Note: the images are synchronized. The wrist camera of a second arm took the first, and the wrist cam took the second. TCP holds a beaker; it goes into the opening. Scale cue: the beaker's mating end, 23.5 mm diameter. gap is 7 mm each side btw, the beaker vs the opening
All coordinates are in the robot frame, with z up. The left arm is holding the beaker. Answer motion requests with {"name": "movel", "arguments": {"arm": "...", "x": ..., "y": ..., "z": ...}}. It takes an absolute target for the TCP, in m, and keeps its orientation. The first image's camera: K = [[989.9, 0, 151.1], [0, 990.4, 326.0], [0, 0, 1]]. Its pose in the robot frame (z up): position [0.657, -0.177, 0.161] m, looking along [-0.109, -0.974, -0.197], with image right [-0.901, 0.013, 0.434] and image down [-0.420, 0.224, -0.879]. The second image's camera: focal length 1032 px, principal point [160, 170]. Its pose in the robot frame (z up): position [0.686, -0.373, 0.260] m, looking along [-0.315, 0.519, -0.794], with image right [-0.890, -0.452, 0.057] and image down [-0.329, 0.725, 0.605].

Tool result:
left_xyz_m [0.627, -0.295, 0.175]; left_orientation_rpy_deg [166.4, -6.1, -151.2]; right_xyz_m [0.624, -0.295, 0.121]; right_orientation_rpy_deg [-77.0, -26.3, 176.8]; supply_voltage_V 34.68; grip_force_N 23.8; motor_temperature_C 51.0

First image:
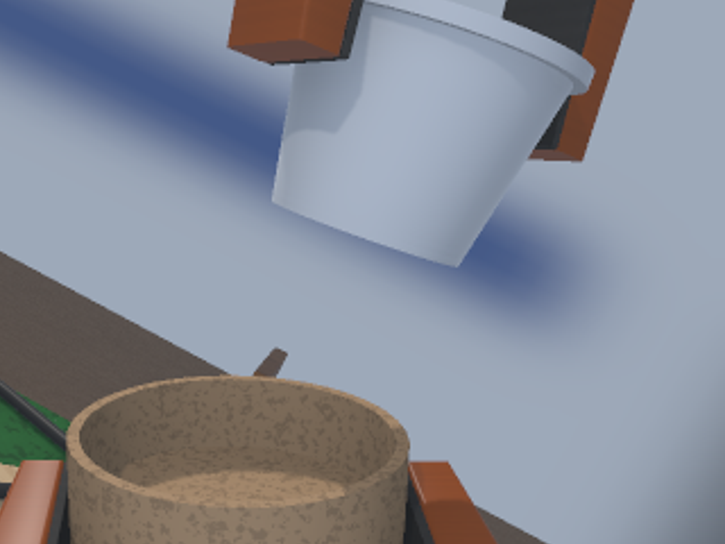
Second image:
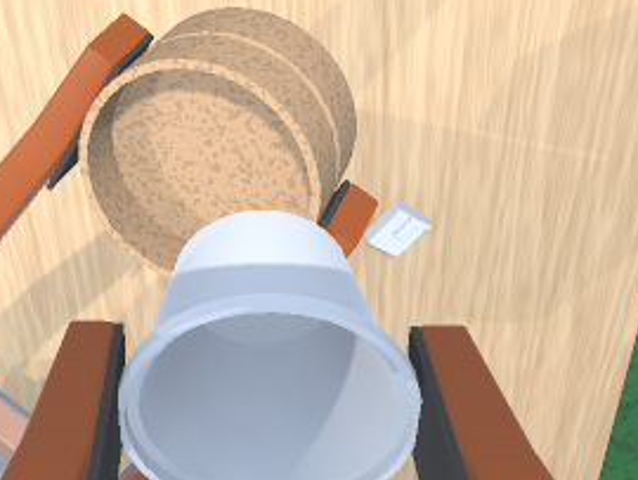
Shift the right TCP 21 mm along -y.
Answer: {"name": "movel", "arguments": {"arm": "right", "x": 0.624, "y": -0.316, "z": 0.121}}
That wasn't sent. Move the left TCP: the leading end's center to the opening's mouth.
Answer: {"name": "movel", "arguments": {"arm": "left", "x": 0.631, "y": -0.289, "z": 0.148}}
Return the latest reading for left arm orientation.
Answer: [166.4, -6.1, -151.2]
